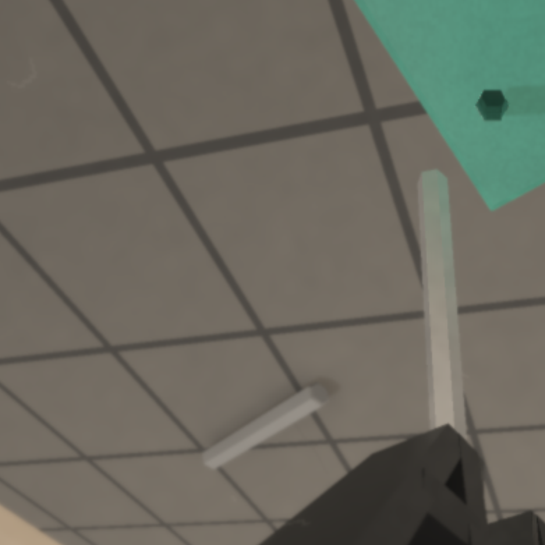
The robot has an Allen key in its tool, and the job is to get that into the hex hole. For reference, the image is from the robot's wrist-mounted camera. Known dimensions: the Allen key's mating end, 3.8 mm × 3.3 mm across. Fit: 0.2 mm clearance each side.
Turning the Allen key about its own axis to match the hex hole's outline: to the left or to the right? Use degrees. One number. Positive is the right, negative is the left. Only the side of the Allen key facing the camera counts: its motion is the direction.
+6
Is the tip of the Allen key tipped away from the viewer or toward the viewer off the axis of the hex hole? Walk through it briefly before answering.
If it were straight, the Allen key would be seen about 30° from end-on
It's seen about 44° from end-on
Its back end leans 44 - 30 = 14° away from the viewer, so its tip points toward the viewer
Final answer: toward
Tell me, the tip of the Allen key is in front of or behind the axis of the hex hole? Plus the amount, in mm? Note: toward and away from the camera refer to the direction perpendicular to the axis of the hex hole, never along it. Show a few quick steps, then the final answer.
Tip at (432, 179), hex hole at (492, 105)
Gap along the axis ≈ 12.4 mm
Pushed straight in, it lands at (442, 132)
Its miss has a component of 37.2 px away from the viewer
Scale that way ≈ 7.68 px/mm
Offset = 37.2 / 7.68 = 4.8 mm
Final answer: 4.8 mm behind
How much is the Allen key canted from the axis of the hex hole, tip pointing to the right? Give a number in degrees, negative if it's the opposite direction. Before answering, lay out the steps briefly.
Tip at (432, 179)
30 mm back along its center line: (445, 394)
If it were straight, that would be at (395, 345)
The difference has a component of 58.5 px to the right
At about 9.99 px/mm, that's 58.5 / 9.99 = 5.9 mm
Its back end leans asin(5.9 / 30) = 11° that way, so its tip points to the left
Final answer: -11
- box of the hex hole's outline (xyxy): [476, 90, 507, 120]
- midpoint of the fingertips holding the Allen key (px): (472, 497)
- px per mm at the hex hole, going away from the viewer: 8.0
